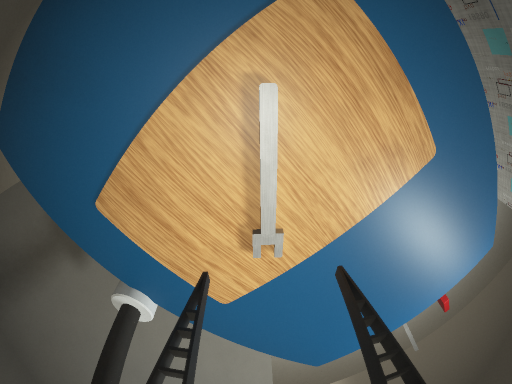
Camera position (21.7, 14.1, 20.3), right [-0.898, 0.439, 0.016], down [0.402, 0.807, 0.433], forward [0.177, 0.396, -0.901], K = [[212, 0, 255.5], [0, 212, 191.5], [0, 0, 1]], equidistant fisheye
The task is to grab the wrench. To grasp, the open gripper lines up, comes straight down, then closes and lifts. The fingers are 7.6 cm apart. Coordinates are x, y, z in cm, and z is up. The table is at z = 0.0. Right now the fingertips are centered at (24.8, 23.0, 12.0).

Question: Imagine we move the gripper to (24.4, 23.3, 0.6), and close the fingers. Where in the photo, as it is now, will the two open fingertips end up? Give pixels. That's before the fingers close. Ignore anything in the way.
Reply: (231, 192) and (303, 190)

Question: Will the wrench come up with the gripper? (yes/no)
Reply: yes

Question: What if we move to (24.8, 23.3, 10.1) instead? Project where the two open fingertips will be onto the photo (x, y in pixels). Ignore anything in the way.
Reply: (215, 258) and (328, 253)

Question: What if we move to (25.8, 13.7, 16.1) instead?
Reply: (31, 180) and (247, 163)

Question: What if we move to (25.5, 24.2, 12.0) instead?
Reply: (210, 290) and (329, 285)

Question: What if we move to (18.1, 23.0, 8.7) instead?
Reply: (305, 205) and (399, 200)

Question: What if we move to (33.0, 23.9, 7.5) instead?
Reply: (151, 266) and (229, 270)

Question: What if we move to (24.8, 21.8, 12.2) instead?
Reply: (195, 265) and (332, 260)

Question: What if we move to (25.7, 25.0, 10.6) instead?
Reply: (216, 282) and (323, 277)

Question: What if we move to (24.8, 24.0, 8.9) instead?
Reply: (222, 253) and (326, 248)
